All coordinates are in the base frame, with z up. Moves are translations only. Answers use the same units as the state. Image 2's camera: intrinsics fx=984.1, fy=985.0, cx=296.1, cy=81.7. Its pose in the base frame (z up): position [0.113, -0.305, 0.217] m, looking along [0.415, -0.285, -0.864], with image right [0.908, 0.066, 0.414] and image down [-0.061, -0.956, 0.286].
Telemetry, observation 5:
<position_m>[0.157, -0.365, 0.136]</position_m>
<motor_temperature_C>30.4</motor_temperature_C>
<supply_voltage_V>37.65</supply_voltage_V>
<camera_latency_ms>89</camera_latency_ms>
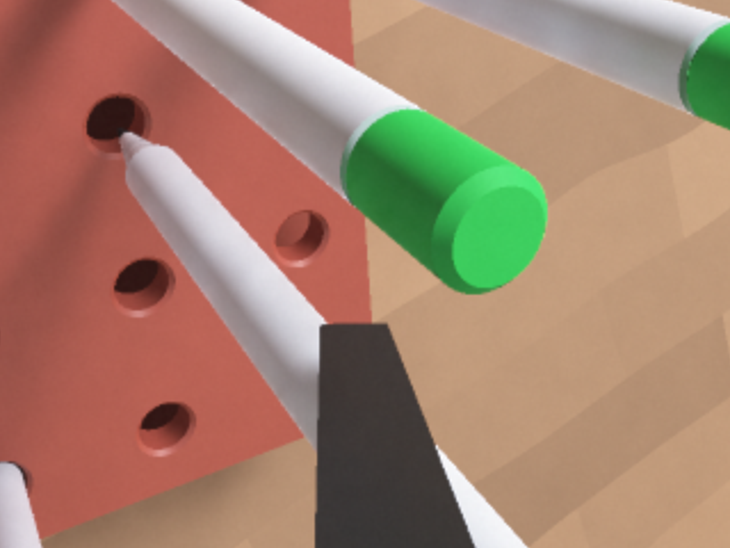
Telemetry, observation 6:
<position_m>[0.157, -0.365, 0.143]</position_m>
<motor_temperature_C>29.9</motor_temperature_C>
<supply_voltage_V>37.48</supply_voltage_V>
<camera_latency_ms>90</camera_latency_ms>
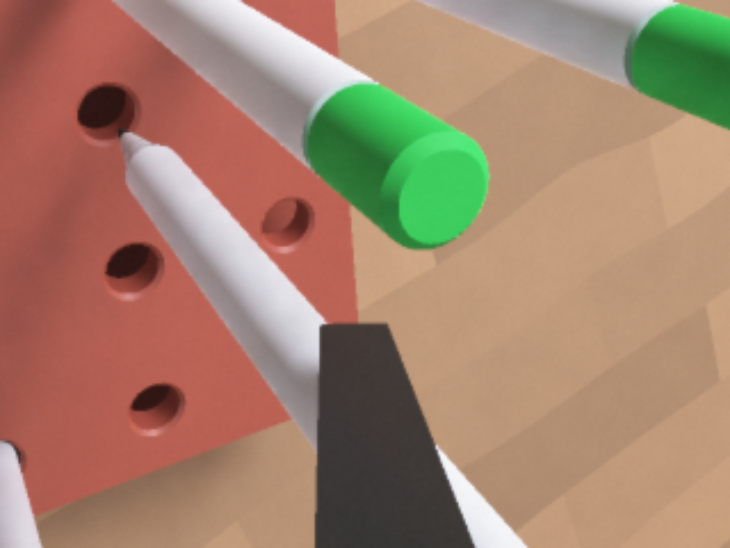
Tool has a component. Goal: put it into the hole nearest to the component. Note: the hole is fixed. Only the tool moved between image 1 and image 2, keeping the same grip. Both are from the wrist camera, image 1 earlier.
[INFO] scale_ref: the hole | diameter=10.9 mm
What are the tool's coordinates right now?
[0.157, -0.365, 0.143]
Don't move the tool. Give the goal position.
[0.157, -0.365, 0.143]
